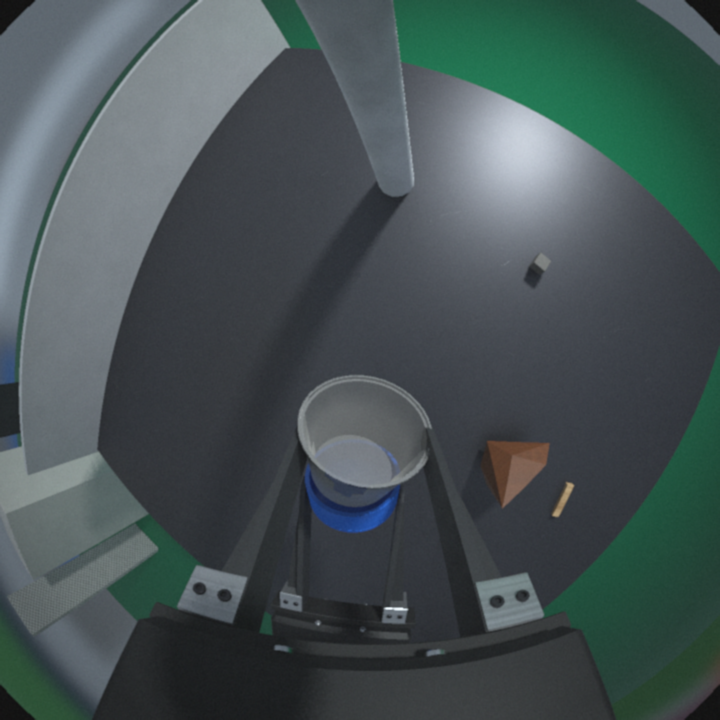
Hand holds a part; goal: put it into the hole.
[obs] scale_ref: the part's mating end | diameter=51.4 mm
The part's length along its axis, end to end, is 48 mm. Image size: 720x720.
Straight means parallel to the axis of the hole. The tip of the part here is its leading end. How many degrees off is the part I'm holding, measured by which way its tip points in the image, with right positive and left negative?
-9°

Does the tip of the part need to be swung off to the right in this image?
Yes.

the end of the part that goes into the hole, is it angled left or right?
left

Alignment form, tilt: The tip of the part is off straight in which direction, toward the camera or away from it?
The tip is off straight by 8° away from the camera.

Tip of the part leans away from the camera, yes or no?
Yes
